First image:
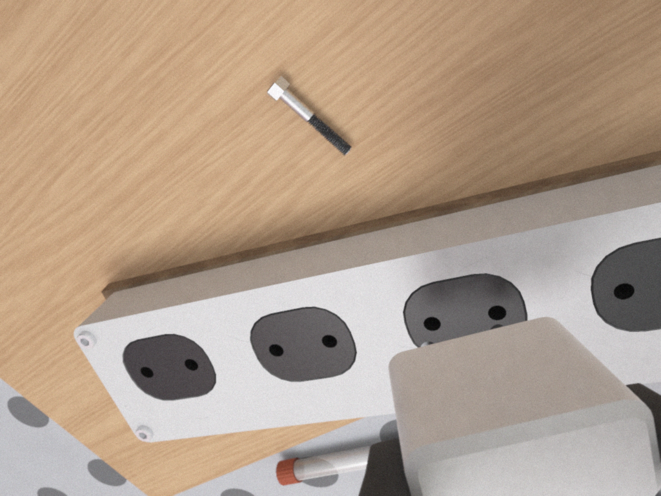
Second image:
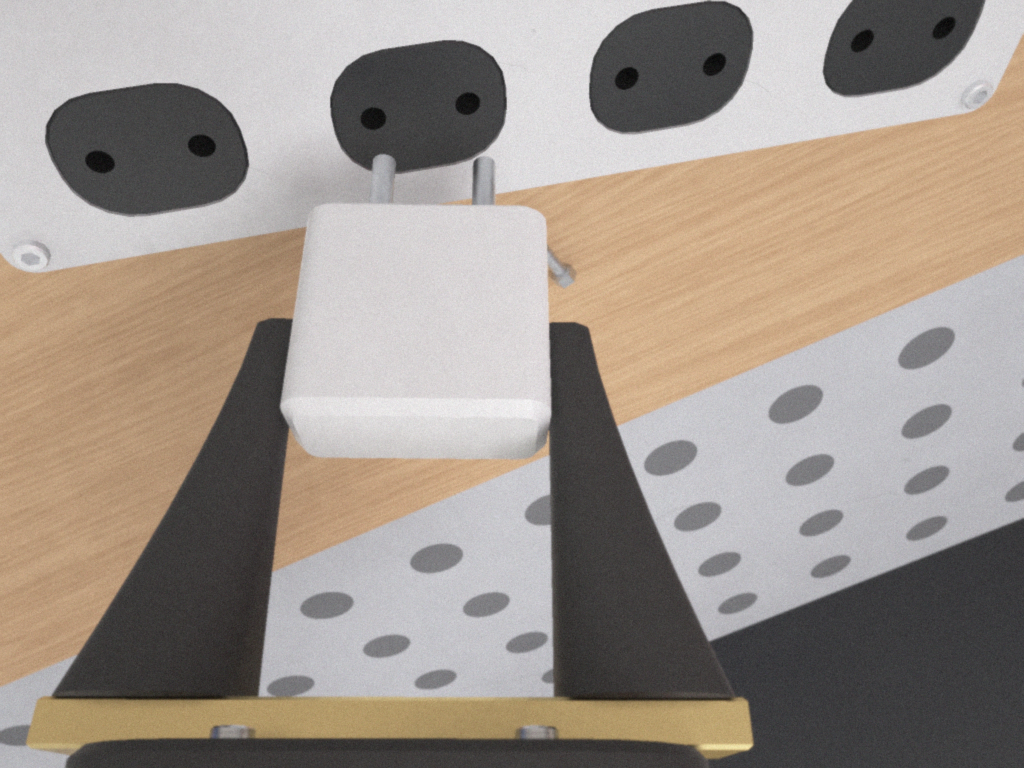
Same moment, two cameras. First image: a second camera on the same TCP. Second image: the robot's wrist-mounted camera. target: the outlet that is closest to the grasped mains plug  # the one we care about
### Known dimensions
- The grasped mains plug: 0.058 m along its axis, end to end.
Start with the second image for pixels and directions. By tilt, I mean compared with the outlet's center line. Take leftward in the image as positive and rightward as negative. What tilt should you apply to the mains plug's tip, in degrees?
14°
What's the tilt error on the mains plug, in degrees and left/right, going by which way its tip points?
14° right
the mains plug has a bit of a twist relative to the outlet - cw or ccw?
cw
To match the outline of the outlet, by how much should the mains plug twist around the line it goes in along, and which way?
Anticlockwise, 2°.
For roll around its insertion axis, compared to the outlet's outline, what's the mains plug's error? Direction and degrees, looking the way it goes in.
Clockwise 2°
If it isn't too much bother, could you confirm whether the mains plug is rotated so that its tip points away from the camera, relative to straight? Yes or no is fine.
No
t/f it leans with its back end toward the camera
false
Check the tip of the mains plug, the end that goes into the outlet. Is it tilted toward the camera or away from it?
Toward the camera
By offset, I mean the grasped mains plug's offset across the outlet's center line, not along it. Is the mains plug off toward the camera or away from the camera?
away from the camera
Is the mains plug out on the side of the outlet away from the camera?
Yes
